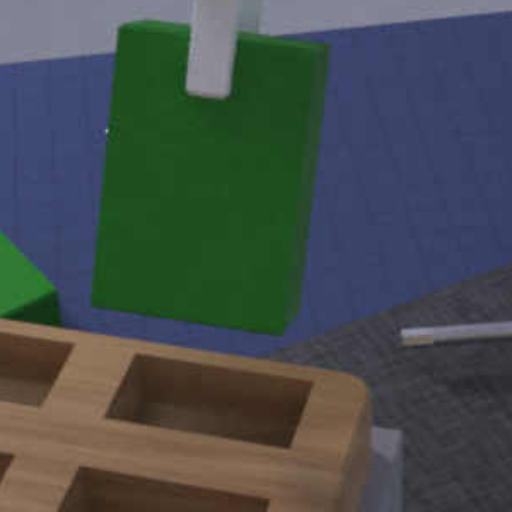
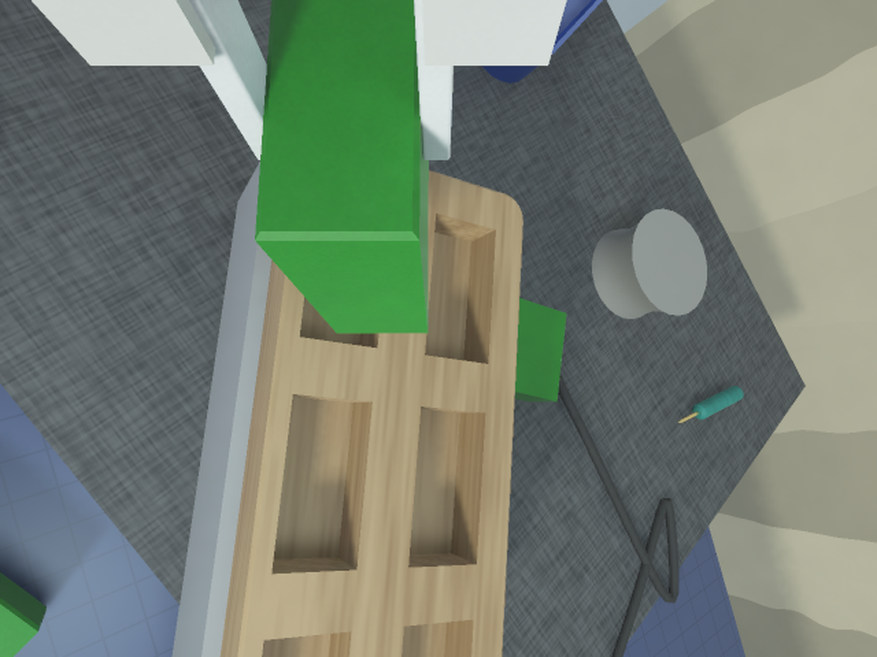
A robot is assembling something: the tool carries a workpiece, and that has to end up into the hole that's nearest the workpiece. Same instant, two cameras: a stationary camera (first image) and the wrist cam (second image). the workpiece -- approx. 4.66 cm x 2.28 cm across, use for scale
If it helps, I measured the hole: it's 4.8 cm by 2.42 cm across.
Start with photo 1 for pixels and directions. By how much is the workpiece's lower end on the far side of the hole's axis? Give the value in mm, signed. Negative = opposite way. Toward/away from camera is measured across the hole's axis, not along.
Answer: 1

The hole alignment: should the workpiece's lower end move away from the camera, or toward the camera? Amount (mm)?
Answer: toward, 1 mm

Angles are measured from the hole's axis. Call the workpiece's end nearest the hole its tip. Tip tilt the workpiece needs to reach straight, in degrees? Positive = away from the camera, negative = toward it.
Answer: +27°

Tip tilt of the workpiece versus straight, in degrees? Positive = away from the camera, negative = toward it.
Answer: -27°

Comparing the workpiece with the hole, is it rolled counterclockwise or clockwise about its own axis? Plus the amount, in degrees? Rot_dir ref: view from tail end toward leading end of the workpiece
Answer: counterclockwise, 4 deg

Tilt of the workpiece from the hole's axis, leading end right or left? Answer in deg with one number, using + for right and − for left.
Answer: -11

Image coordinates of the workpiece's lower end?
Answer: (196,312)

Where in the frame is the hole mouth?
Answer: (209,399)

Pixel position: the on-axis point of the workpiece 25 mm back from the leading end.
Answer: (207,210)

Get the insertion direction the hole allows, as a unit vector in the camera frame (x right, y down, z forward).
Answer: [0.03, 0.81, 0.58]

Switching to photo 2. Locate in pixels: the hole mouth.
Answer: (348,265)

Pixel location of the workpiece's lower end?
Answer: (384,246)

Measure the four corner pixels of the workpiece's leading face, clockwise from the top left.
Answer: (347,167), (425,167), (424,330), (341,330)

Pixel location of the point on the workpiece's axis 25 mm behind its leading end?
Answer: (374,207)

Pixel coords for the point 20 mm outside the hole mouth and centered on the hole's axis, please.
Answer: (372,249)

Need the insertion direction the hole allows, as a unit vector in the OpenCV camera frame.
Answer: [-0.48, 0.12, 0.87]

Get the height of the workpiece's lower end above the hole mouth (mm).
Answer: 29 mm

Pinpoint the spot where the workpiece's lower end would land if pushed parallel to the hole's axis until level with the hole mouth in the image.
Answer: (347,269)

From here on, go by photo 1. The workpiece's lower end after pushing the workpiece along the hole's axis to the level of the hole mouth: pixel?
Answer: (204,398)

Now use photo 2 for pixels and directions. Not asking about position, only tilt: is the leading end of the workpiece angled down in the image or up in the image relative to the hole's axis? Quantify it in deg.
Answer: down, 4 deg

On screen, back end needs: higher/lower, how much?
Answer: Lower, 4°
